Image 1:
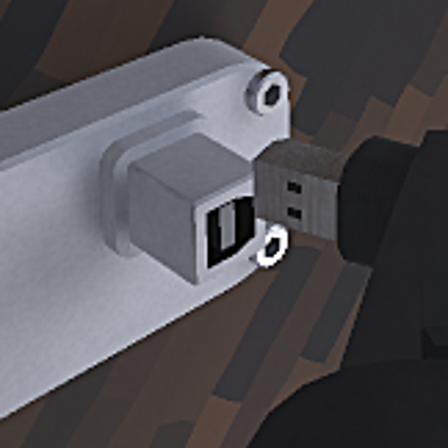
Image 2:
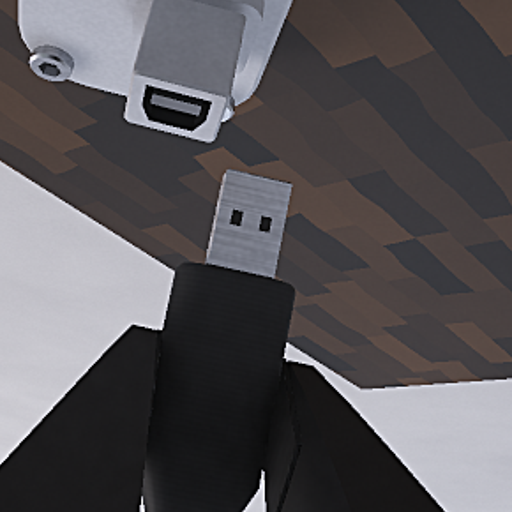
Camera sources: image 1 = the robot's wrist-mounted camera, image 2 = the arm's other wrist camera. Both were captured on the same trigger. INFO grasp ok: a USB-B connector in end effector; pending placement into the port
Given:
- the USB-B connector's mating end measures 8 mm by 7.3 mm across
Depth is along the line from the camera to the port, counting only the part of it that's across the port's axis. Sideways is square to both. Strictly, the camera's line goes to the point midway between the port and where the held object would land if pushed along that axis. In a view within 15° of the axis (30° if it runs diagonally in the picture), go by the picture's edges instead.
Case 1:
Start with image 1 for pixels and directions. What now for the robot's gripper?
Tilt the USB-B connector's rear end 13 degrees toward the bottom of the picture and 11 degrees to the near side, pivoting on its tip. Move the USB-B connector 7.8 mm toward the bottom of the picture and 8.8 mm to the far side. Then guide it straight in.

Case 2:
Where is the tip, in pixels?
[268, 172]

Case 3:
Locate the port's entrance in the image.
[231, 228]

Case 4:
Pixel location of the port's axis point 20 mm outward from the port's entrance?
[342, 298]

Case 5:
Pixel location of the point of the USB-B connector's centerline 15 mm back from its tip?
[381, 203]

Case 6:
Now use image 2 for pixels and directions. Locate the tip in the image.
[255, 181]

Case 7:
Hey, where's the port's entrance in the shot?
[174, 110]

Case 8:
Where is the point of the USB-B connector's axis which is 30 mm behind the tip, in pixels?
[206, 425]

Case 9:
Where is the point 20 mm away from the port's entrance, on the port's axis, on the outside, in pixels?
[141, 249]

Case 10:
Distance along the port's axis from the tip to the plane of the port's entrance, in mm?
7.5 mm

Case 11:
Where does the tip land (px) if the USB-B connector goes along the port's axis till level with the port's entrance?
[264, 131]

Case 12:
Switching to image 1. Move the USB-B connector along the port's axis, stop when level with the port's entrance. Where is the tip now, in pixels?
[228, 148]

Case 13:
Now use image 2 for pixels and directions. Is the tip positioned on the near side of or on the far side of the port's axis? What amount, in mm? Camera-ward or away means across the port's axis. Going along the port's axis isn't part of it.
Far side, 0.5 mm
